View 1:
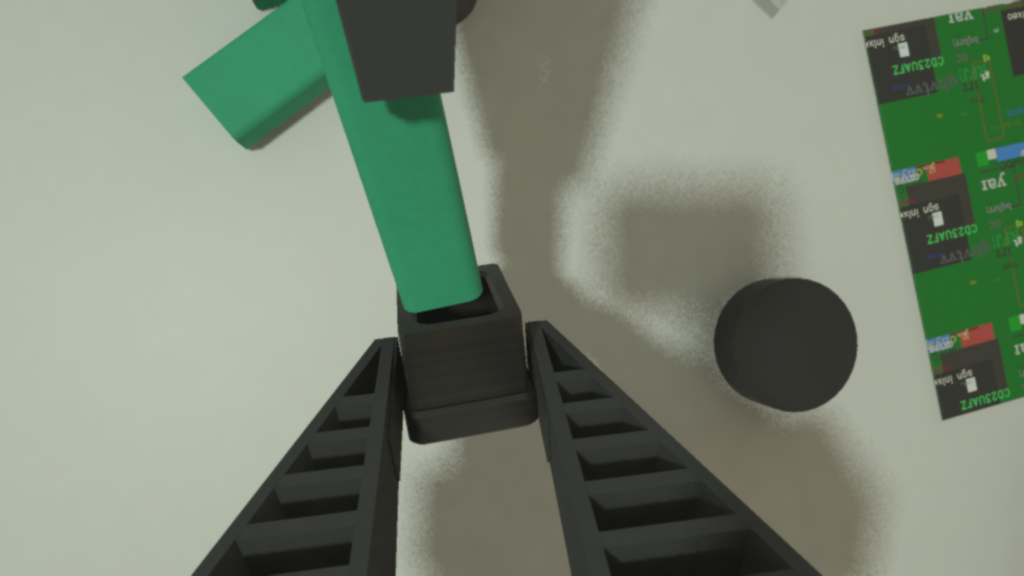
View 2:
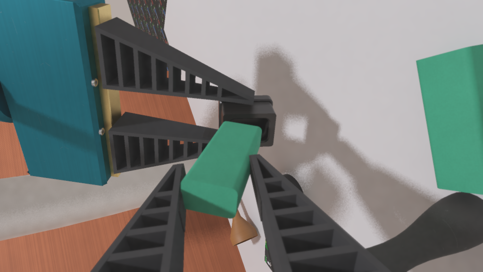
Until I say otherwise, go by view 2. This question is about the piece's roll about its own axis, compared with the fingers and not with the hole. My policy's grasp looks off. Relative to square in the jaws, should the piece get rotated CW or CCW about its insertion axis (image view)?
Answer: CCW
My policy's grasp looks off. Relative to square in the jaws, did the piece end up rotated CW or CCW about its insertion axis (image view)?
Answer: CW
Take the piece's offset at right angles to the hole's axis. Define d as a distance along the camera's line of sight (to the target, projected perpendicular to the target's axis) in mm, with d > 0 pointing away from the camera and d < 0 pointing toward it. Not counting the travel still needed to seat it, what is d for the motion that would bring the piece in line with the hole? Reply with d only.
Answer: 3.8
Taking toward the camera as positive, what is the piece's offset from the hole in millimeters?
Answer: 3.8 mm
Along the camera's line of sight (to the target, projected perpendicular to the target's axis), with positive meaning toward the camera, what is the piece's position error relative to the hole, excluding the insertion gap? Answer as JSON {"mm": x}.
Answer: {"mm": 3.8}
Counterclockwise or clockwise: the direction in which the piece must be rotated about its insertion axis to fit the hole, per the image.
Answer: counterclockwise
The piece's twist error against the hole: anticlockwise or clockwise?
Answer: The twist error is clockwise.
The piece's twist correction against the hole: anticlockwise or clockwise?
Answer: The twist correction is anticlockwise.
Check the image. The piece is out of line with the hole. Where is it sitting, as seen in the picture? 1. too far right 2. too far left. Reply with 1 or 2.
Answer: 2
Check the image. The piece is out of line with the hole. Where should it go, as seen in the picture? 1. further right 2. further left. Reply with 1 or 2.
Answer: 1
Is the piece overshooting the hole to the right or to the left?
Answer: left
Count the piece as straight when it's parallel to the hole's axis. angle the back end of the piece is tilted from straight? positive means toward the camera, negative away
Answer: +11°
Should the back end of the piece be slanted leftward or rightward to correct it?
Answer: It should be slanted rightward.
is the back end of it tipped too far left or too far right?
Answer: left
